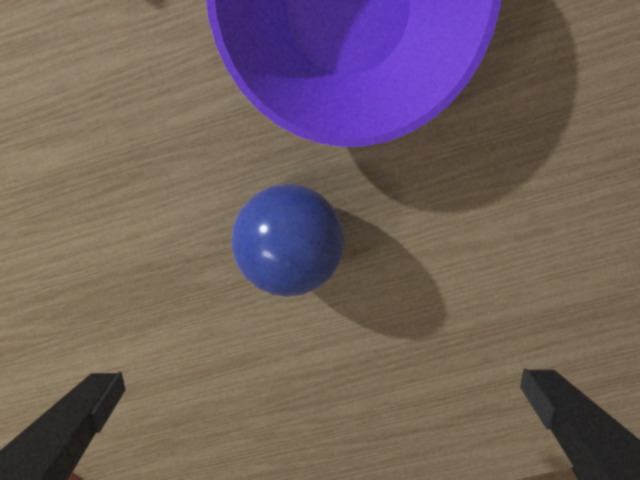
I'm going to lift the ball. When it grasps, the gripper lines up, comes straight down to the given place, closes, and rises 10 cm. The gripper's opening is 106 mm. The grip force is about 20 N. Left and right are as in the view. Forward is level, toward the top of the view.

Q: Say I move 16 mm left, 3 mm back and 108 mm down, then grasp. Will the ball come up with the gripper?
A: Yes.
